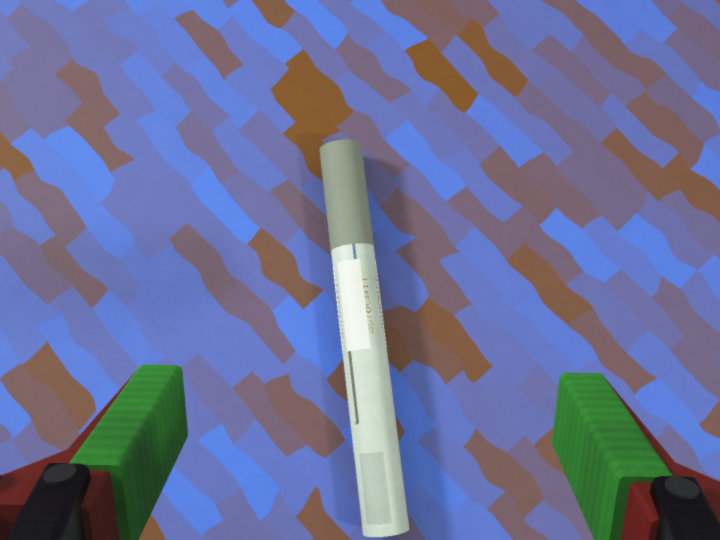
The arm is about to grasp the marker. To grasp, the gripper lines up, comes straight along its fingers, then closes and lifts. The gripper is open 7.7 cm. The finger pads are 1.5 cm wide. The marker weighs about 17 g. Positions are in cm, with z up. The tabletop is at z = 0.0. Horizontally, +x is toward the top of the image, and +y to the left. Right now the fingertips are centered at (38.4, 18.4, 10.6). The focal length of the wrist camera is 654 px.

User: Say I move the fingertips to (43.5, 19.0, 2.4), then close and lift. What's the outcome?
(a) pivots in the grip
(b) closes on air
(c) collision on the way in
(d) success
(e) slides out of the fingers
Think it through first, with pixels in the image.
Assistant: Open fingertips: (242, 249) and (463, 252)
Their height above the table: 2.4 cm
Way in: clear.
Between the pads: nothing. They close 0.5 cm short of it.
Answer: b
